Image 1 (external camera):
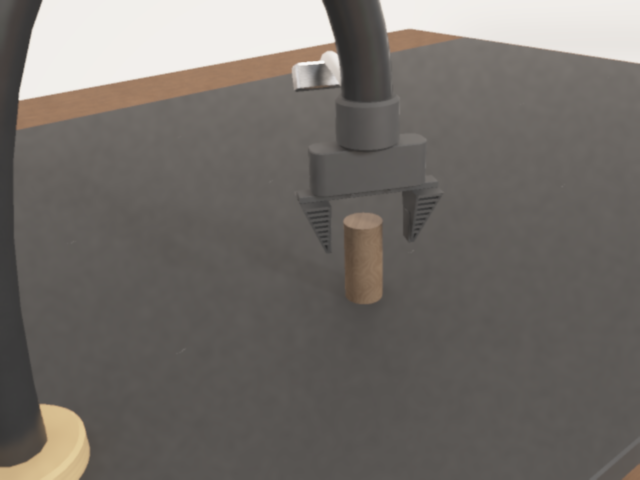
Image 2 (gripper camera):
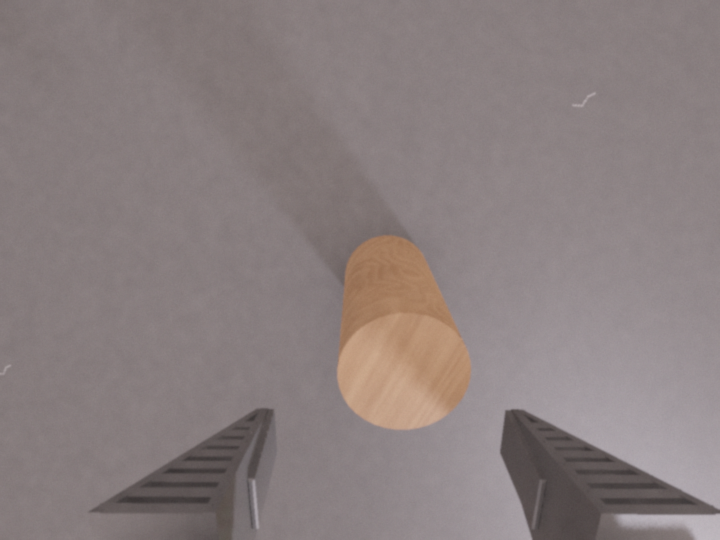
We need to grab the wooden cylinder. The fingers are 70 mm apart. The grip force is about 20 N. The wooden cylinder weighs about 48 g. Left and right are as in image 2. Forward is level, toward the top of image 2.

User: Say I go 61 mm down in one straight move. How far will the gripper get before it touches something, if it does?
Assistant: About 42 mm
